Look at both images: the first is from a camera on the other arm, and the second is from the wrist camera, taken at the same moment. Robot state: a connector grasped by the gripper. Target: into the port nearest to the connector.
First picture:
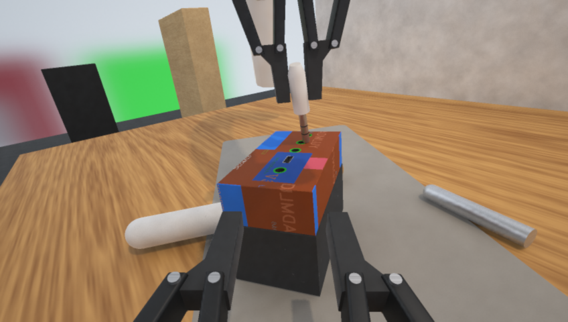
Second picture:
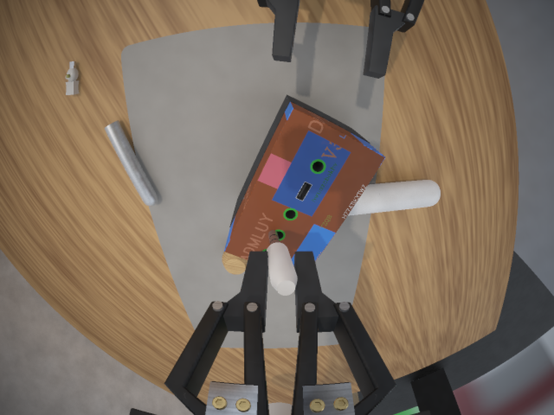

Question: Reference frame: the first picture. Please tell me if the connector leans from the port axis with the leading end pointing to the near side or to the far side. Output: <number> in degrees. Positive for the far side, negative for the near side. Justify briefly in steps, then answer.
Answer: If it were straight, the connector would be seen about 70° from end-on
It's seen about 56° from end-on
Its back end leans 70 - 56 = 14° to the near side, so its leading end points to the far side
=> 14

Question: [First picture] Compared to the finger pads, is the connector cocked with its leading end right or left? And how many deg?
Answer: right, 7 degrees

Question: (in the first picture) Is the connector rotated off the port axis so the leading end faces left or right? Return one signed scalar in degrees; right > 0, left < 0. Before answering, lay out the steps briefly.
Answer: Leading end at (306, 141)
50 mm back along its center line: (298, 87)
If it were straight, that would be at (302, 82)
The difference has a component of 4.1 px left
At about 1.28 px/mm, that's 4.1 / 1.28 = 3.2 mm
Its back end leans asin(3.2 / 50) = 4° that way, so its leading end points right
=> 4
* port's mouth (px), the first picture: (301, 142)
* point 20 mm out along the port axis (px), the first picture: (299, 120)
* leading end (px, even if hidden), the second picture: (272, 233)
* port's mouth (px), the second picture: (278, 235)
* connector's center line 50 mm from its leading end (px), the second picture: (281, 269)
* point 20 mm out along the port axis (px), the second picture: (278, 253)
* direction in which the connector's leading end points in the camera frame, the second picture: [-0.12, -0.26, 0.96]
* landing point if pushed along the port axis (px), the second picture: (272, 233)
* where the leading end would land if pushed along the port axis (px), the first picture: (306, 142)

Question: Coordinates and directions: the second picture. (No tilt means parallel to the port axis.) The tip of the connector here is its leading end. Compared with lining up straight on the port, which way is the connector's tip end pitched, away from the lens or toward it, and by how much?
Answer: Away from the lens, 14°

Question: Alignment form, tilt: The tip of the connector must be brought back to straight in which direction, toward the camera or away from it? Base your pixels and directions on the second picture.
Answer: The tip must be brought back 14° toward the camera.
